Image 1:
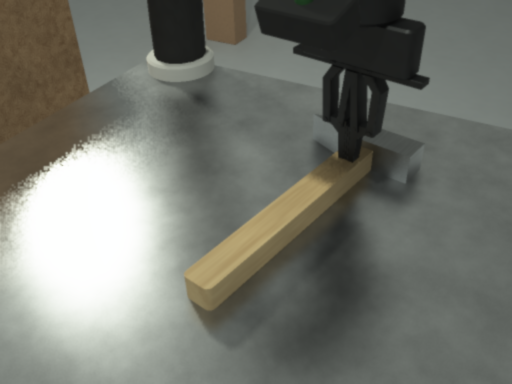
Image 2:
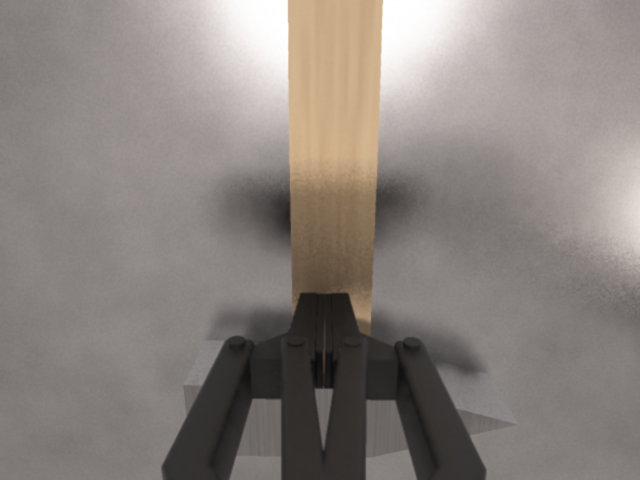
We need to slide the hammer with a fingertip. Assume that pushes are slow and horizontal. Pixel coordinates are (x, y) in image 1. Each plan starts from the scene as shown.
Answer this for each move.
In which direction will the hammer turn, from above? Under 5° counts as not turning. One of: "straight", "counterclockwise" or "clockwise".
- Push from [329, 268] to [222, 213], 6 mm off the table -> clockwise
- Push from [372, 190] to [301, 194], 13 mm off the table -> clockwise
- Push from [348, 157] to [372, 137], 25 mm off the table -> straight
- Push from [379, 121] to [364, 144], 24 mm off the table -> straight
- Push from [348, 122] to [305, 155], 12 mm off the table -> counterclockwise
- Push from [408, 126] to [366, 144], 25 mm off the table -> straight
